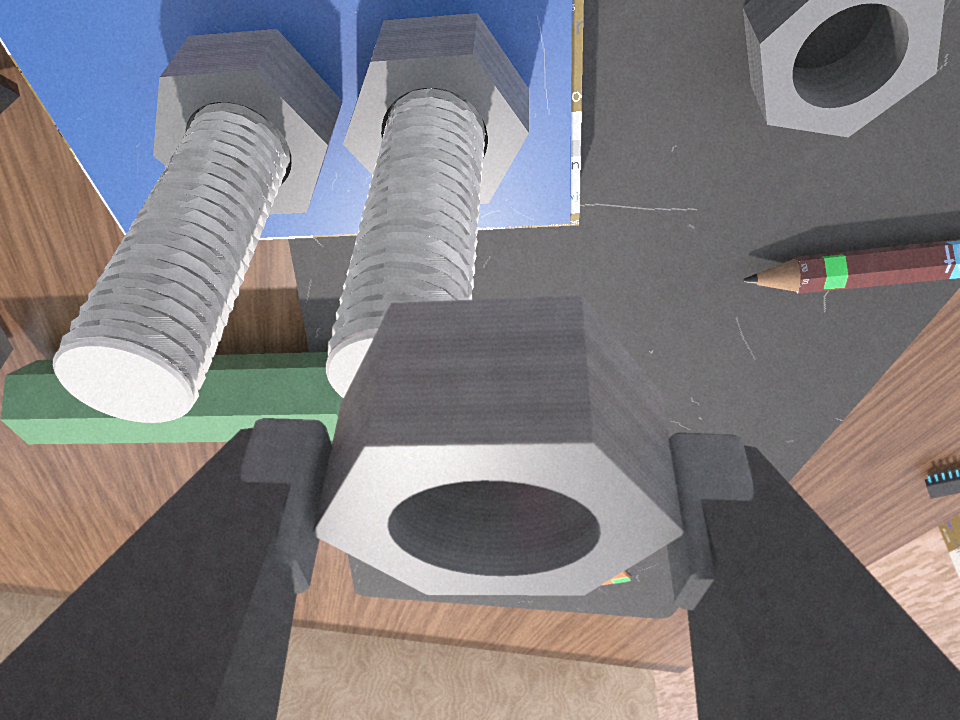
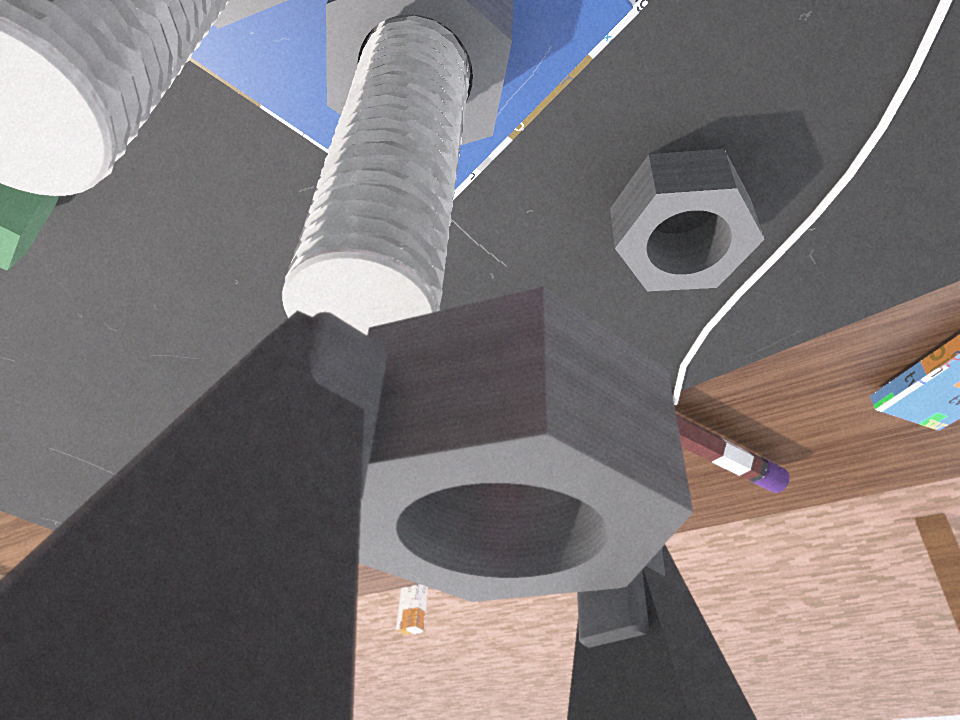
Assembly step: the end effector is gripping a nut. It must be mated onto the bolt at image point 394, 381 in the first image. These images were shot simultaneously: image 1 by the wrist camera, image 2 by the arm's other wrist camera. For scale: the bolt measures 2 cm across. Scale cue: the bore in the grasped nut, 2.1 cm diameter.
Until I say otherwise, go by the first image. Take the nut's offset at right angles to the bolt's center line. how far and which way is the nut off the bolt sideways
13.1 mm right
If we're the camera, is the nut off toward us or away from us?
toward us
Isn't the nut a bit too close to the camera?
Yes
